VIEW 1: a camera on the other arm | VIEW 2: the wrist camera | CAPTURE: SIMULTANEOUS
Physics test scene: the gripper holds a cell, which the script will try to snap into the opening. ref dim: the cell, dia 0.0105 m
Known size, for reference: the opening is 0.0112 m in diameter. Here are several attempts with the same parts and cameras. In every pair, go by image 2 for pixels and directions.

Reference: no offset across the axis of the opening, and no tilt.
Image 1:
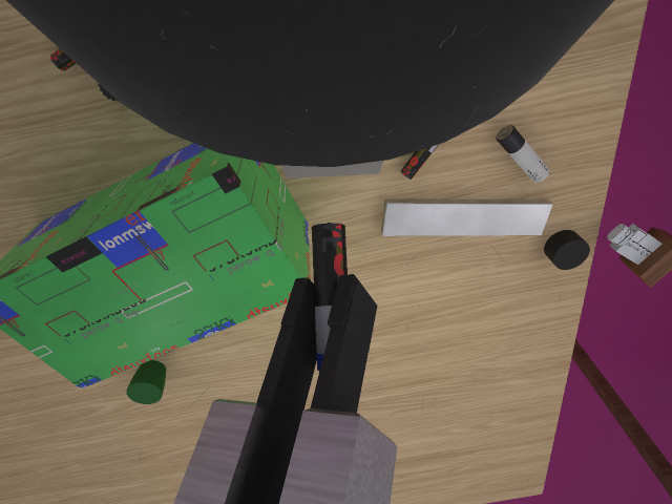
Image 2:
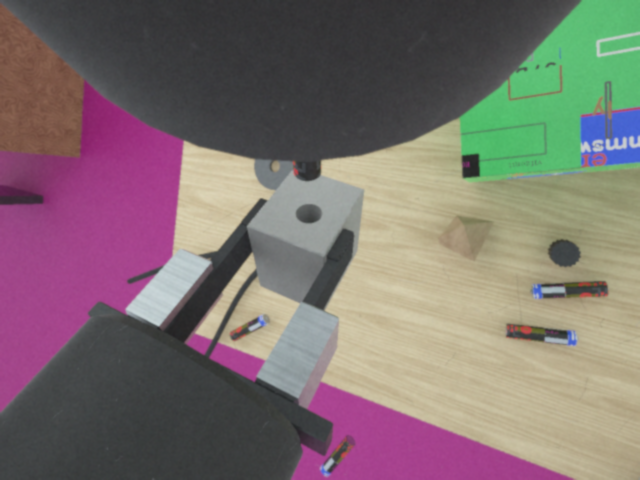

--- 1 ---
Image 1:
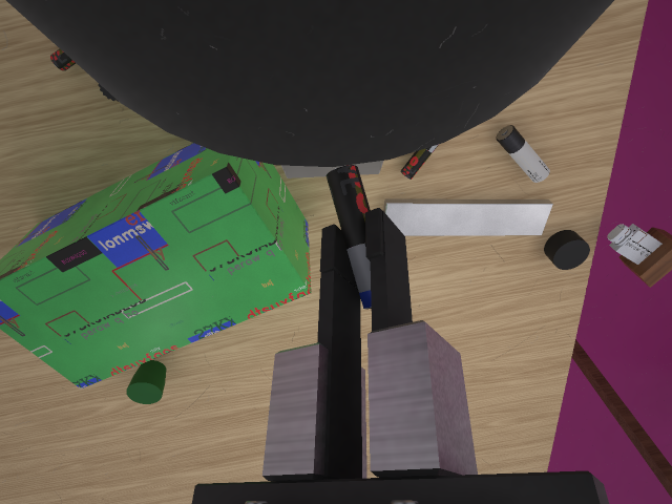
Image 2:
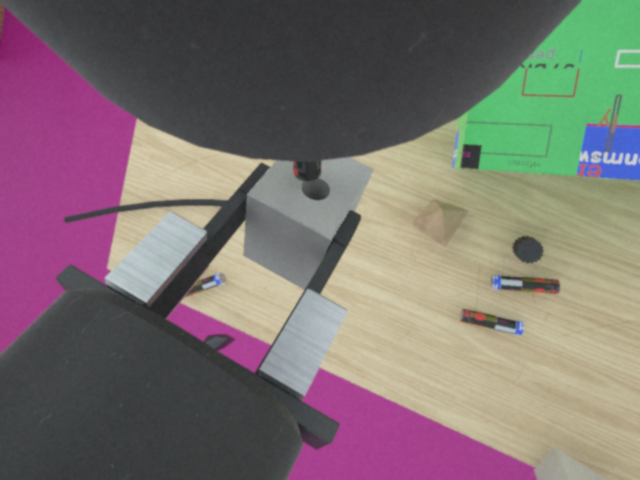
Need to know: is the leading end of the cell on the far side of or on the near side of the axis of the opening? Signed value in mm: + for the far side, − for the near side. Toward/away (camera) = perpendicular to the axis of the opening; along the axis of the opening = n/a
2.2
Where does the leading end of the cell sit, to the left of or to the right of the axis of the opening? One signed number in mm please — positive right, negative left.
-4.6
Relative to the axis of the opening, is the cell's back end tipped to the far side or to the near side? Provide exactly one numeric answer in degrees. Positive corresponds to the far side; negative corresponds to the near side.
4.4
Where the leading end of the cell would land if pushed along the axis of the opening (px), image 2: (305, 181)

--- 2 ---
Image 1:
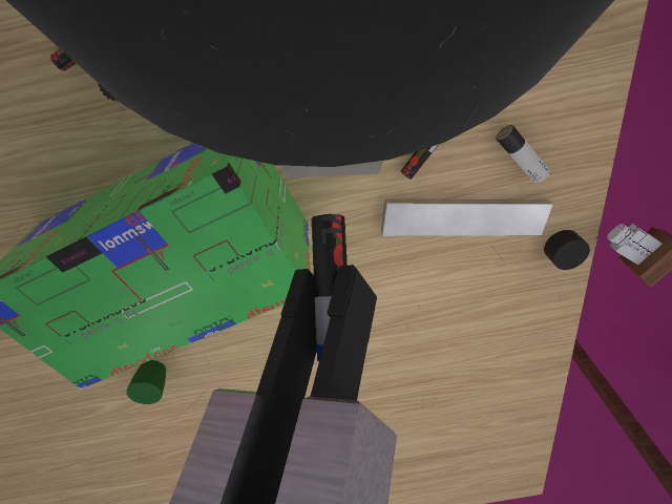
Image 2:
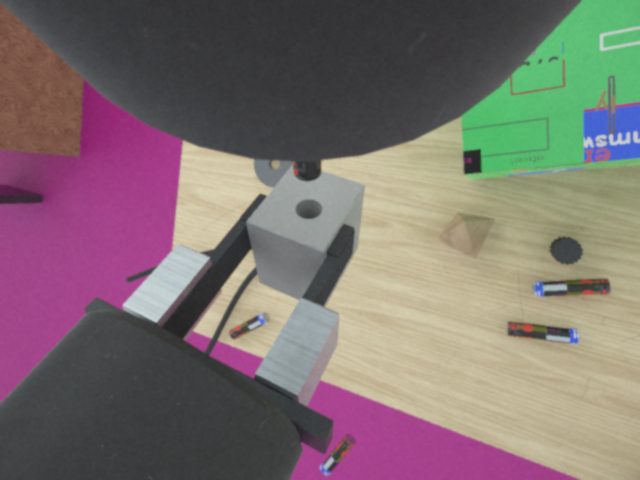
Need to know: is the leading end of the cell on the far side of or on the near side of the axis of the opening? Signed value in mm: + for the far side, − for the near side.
0.0
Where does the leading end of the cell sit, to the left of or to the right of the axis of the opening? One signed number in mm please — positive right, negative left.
0.0
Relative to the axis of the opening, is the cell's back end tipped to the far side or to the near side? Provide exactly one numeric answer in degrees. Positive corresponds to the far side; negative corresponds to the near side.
0.1
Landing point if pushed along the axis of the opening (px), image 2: (308, 208)

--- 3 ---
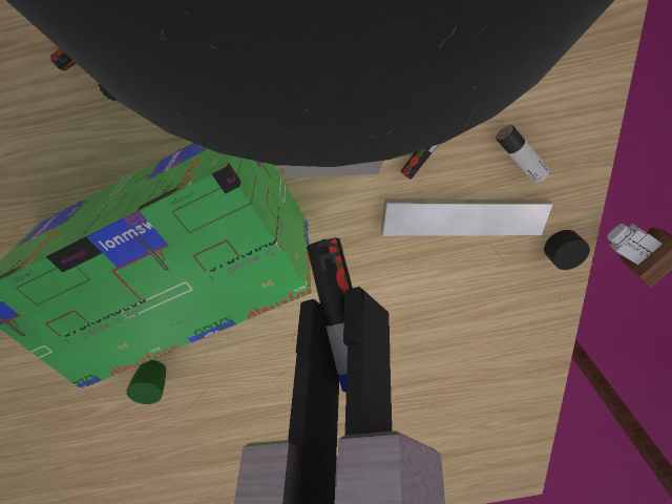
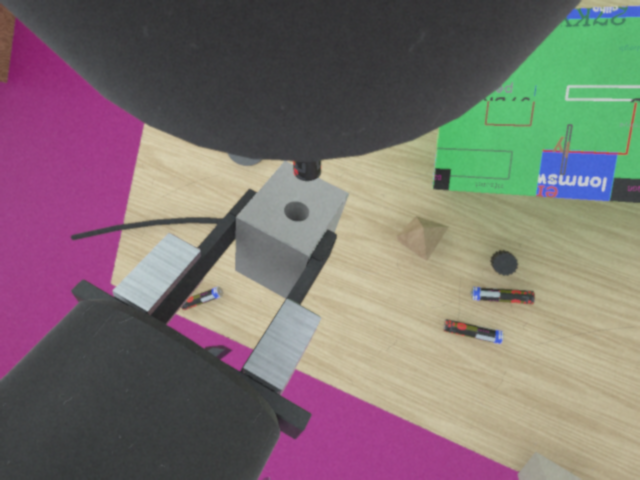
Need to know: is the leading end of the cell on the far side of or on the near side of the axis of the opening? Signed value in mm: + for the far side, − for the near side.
-3.3
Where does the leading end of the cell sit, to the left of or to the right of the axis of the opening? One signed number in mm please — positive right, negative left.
0.8
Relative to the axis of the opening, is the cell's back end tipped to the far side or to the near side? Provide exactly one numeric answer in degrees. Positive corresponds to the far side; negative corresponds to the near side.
3.0
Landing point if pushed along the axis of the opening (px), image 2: (297, 217)

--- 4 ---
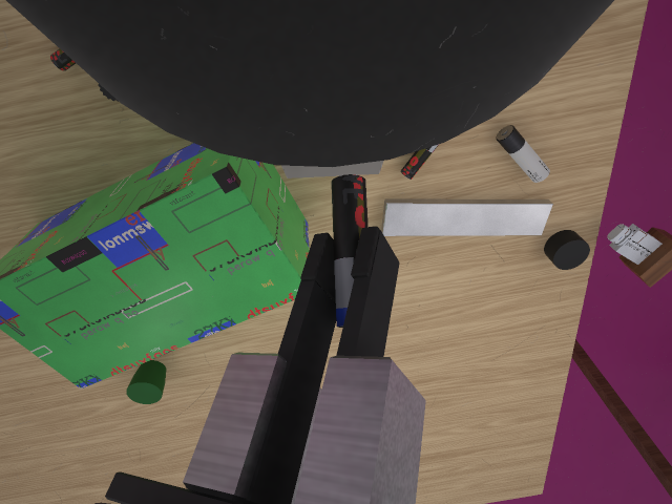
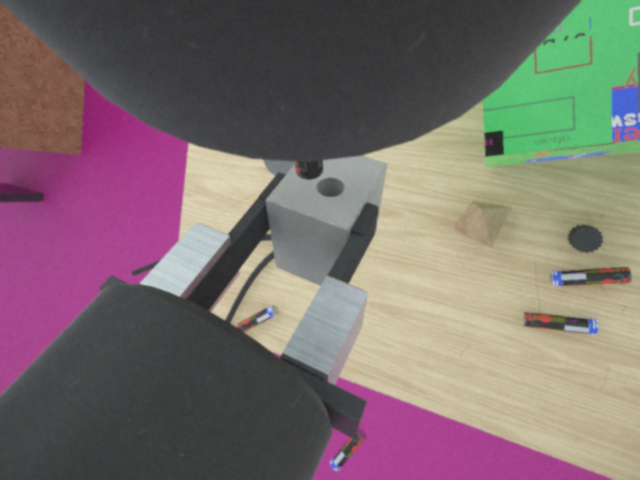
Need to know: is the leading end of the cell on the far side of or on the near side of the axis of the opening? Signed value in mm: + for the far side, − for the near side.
-1.0
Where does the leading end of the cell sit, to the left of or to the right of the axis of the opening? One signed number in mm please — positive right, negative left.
-8.1
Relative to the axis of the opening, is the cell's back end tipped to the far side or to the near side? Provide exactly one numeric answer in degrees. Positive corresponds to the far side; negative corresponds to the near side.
-4.0
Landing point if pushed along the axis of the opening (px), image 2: (310, 188)
